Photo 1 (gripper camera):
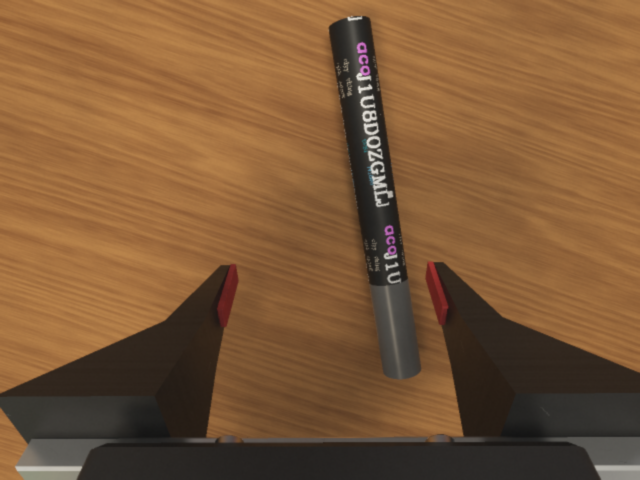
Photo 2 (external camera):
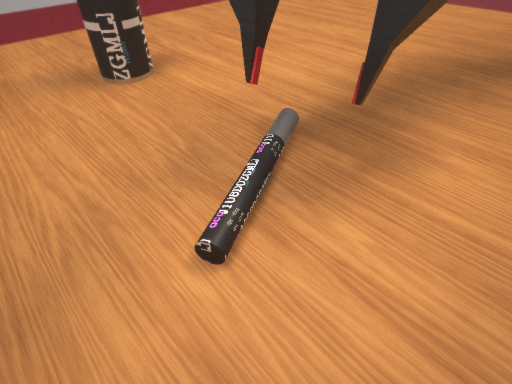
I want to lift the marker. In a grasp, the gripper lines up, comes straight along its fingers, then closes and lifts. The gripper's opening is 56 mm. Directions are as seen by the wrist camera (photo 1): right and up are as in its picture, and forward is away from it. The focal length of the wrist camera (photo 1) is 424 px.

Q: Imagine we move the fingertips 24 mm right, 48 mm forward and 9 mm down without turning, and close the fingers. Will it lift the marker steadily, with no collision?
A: Yes

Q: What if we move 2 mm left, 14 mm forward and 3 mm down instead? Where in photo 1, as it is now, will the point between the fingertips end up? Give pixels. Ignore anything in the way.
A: (323, 275)

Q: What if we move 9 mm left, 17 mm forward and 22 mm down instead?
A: (303, 332)

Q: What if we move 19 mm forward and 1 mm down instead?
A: (329, 268)

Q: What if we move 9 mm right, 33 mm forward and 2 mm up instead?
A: (354, 258)
